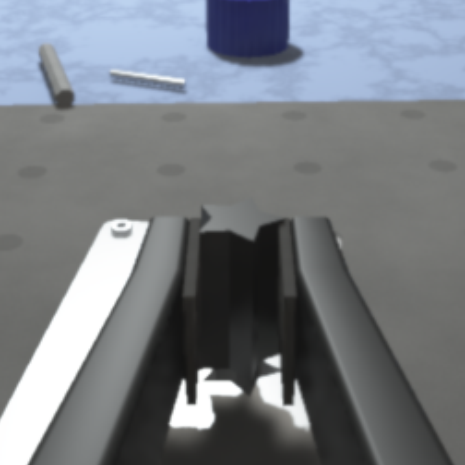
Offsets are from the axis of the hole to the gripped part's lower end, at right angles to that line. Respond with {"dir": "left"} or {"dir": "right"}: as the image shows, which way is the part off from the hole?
{"dir": "left"}

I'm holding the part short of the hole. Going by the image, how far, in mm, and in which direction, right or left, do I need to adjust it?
0.7 mm, right

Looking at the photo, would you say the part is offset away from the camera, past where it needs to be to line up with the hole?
No

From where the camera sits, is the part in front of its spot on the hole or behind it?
in front

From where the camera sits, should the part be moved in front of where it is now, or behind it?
behind

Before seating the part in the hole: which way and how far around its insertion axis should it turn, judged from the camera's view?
clockwise 7.0°

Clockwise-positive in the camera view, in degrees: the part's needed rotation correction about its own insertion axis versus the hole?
7.0°

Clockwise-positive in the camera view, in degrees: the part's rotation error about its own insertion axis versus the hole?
-7.0°
